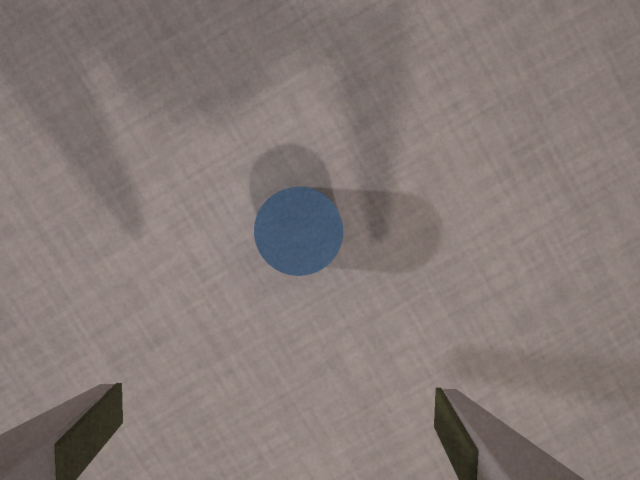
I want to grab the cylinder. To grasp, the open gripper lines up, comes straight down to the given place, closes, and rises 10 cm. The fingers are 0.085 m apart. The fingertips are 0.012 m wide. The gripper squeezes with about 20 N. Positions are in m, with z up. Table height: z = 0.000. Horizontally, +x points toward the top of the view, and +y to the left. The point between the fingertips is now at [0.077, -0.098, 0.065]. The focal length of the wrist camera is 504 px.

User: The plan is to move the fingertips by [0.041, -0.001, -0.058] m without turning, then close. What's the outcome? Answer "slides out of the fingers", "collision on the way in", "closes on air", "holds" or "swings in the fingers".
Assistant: holds

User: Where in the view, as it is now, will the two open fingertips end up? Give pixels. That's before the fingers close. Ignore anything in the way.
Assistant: [179, 232] and [403, 236]

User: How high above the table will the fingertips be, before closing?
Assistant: 0.007 m

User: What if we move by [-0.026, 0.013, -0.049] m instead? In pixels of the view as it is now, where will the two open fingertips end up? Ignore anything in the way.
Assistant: [142, 411] and [369, 414]

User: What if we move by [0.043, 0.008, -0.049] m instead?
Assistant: [149, 230] and [385, 234]
